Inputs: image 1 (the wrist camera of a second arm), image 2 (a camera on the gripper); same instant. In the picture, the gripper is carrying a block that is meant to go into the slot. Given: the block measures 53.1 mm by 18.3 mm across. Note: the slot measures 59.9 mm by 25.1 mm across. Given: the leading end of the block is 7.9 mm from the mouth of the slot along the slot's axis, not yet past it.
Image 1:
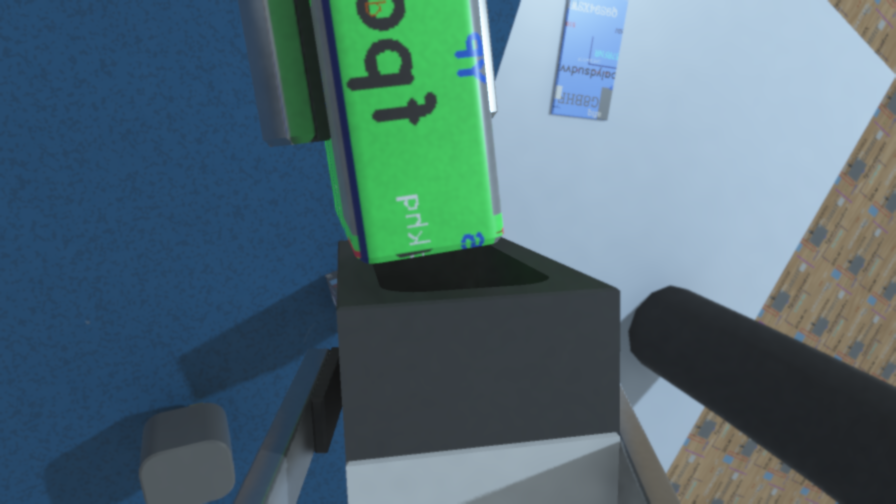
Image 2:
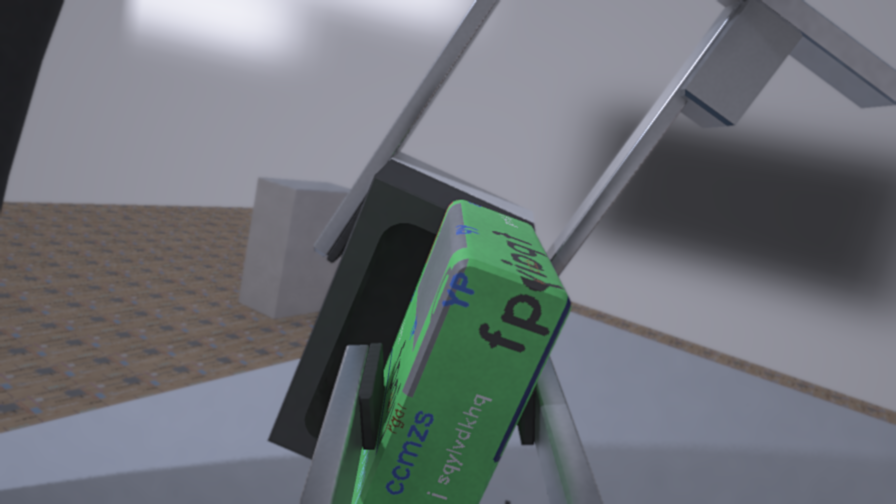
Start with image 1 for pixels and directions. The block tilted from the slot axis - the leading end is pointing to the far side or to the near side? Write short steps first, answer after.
Leading end at (402, 224)
30 mm back along its center line: (374, 25)
If it were straight, that would be at (393, 25)
The difference has a component of 2.7 px to the near side
At about 1.48 px/mm, that's 2.7 / 1.48 = 1.8 mm
Its back end leans asin(1.8 / 30) = 3° that way, so its leading end points to the far side
=> far side

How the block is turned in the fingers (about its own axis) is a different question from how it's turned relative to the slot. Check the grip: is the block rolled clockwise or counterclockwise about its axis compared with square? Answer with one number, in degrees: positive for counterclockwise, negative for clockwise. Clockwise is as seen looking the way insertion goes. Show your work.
Across its leading end, its midline runs from (349, 232) to (453, 216)
Square in the fingers, that would run from (355, 235) to (445, 214)
So it's rolled about 22° clockwise
=> -22

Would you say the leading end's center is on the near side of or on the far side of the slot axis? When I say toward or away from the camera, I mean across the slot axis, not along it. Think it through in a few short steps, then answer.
Image 1: leading end at (402, 224), slot at (440, 257)
Image 2: leading end at (447, 327), slot at (391, 352)
Let g be the gap along the axis, d the offset away from image 1's camera, and s the offset to the right in image 1
s ≈ -6.2 mm
In image 1 it looks 5.4 mm out along the axis: 0.99 g + 0.15 d = 5.4
In image 2 it looks -8.8 mm out along the axis: 0.49 g + 0.86 d - 0.16 s = -8.8
Solving: g = 7.9 mm, d = -15.9 mm
=> near side

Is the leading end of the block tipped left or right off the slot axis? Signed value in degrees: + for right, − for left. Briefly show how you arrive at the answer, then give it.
Leading end at (402, 224)
30 mm back along its center line: (374, 25)
If it were straight, that would be at (393, 25)
The difference has a component of 18.2 px left
At about 6.74 px/mm, that's 18.2 / 6.74 = 2.7 mm
Its back end leans asin(2.7 / 30) = 5° that way, so its leading end points right
=> +5

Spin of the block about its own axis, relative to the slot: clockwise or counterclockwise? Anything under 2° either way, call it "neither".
counterclockwise

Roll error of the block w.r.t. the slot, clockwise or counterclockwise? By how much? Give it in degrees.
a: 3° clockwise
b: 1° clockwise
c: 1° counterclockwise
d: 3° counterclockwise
d

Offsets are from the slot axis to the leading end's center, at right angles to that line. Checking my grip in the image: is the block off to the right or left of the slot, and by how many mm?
Left, 6.2 mm

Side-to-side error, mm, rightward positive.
-6.2 mm
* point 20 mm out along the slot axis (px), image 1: (436, 147)
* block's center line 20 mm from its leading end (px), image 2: (449, 375)
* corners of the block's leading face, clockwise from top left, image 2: (454, 200), (533, 229), (441, 439), (369, 417)
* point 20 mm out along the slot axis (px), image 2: (373, 399)
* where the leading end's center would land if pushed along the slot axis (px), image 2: (451, 312)
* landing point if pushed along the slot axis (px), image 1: (404, 274)
